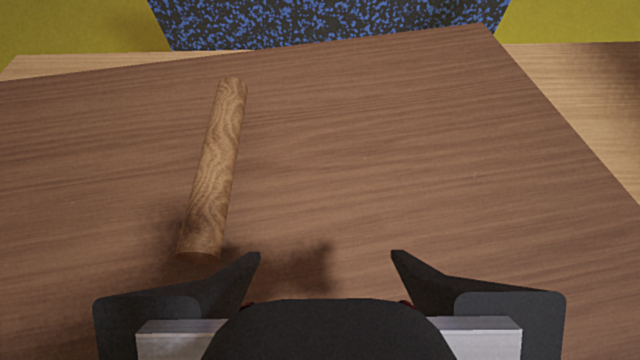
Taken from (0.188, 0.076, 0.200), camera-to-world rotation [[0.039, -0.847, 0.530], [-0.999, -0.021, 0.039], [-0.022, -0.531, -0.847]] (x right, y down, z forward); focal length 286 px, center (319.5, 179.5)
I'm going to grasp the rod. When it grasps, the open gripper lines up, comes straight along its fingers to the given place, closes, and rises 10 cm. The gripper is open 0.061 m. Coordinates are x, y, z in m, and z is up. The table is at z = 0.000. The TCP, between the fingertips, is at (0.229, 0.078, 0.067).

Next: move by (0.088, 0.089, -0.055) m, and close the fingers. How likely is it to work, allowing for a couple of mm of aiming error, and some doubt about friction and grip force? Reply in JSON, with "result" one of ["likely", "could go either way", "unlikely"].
{"result": "likely"}

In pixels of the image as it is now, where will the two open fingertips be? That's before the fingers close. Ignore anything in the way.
(180, 165) and (256, 164)

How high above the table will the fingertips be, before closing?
0.012 m

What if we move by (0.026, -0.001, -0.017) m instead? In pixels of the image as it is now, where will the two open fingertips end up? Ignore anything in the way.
(275, 219) and (382, 217)

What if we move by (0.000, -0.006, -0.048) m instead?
(286, 280) and (386, 278)

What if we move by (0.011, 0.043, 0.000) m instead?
(177, 231) and (300, 229)

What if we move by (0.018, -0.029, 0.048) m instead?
(322, 166) and (494, 163)
